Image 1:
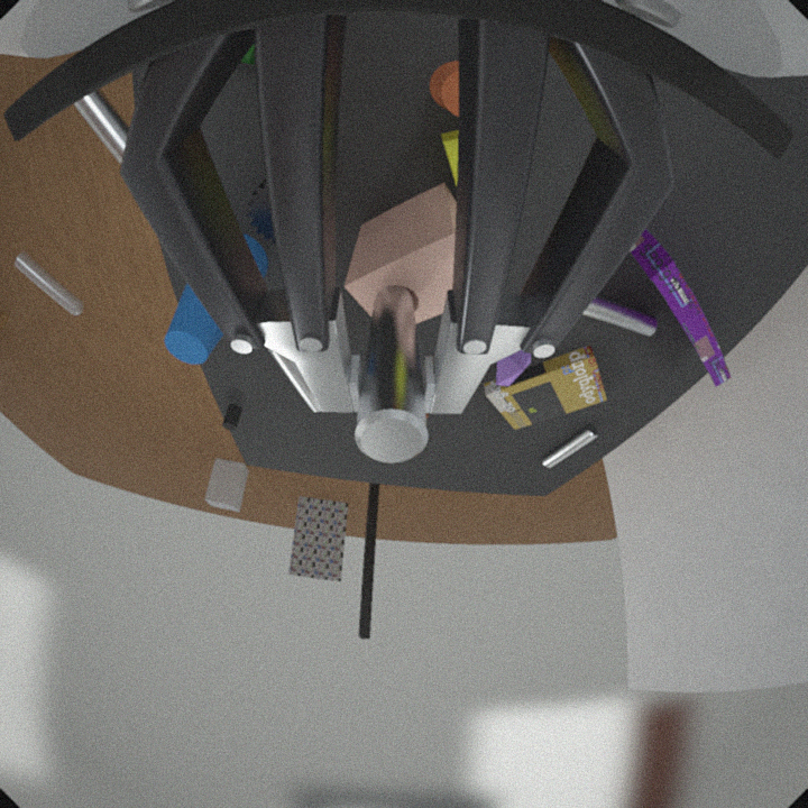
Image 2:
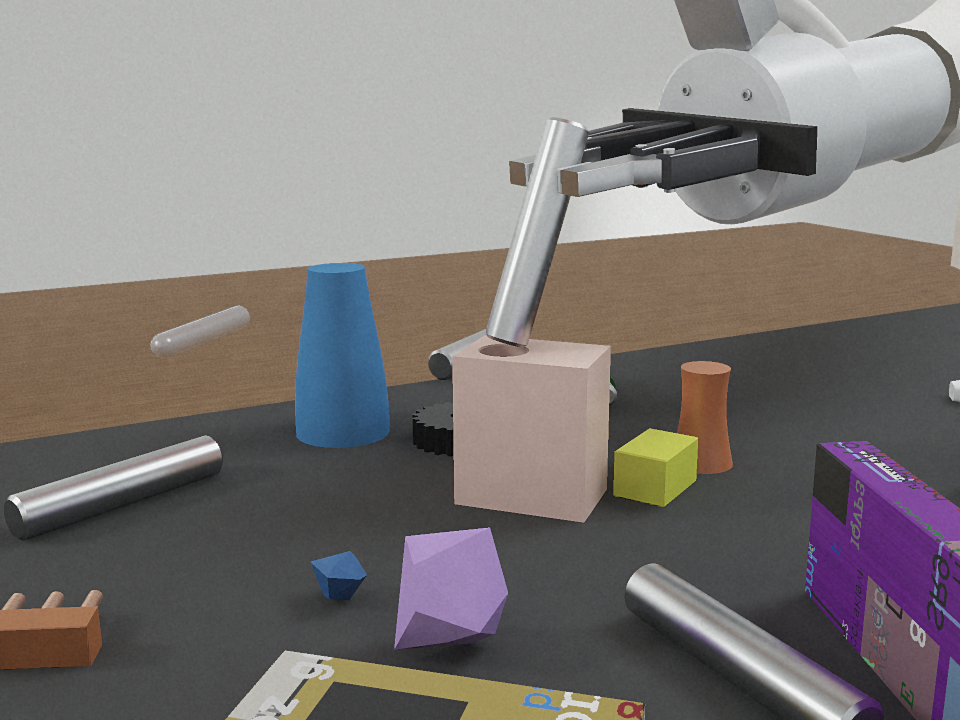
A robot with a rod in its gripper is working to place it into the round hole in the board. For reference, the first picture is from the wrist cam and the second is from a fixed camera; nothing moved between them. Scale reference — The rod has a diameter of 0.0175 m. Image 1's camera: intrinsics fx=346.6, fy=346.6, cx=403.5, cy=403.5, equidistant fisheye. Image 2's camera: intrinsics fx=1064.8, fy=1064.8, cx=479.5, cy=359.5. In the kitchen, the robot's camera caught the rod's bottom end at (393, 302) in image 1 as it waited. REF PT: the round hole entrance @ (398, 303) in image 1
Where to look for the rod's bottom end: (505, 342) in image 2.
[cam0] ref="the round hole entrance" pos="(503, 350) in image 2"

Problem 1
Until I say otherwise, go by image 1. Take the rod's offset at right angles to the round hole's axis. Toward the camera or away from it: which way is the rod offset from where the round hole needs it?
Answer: Toward

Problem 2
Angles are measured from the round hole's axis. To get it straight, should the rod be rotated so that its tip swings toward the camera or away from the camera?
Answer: Toward the camera

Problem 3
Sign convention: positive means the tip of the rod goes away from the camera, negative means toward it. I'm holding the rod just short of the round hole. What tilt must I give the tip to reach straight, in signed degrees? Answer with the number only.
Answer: -19

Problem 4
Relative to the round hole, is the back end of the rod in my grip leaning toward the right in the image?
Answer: Yes

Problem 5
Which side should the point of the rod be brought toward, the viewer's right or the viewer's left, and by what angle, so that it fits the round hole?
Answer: The viewer's right, 2°
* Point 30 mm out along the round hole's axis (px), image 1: (394, 350)
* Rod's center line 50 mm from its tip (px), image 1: (392, 358)
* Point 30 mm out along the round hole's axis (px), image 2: (503, 275)
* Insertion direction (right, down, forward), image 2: [0.01, 0.97, 0.26]
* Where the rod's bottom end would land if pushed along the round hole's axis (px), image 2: (505, 348)
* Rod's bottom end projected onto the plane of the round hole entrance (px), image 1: (393, 298)
